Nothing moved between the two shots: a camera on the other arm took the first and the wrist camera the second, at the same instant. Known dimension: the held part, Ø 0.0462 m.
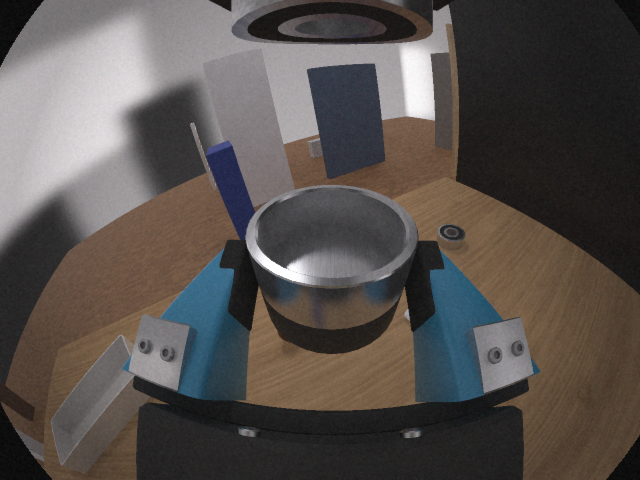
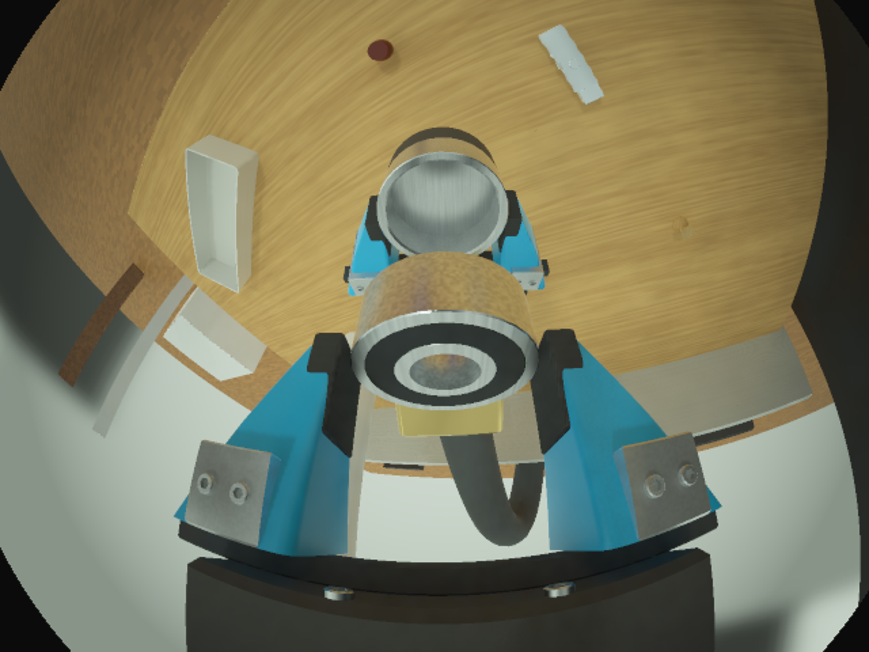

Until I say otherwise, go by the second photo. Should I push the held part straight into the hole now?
Yes. It's lined up and straight, so slide it straight in.
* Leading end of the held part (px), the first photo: (332, 28)
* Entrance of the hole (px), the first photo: (332, 220)
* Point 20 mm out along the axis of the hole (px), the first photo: (332, 158)
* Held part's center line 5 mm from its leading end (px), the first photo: (332, 10)
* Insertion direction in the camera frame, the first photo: [0.00, 0.80, 0.60]
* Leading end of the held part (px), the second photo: (444, 317)
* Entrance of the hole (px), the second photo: (442, 214)
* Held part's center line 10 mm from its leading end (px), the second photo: (444, 347)
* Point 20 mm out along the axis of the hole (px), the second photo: (443, 242)
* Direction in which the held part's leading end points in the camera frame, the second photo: [-0.02, -0.77, 0.64]
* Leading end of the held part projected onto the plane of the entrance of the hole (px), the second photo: (442, 214)
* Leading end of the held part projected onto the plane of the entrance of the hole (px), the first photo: (332, 220)
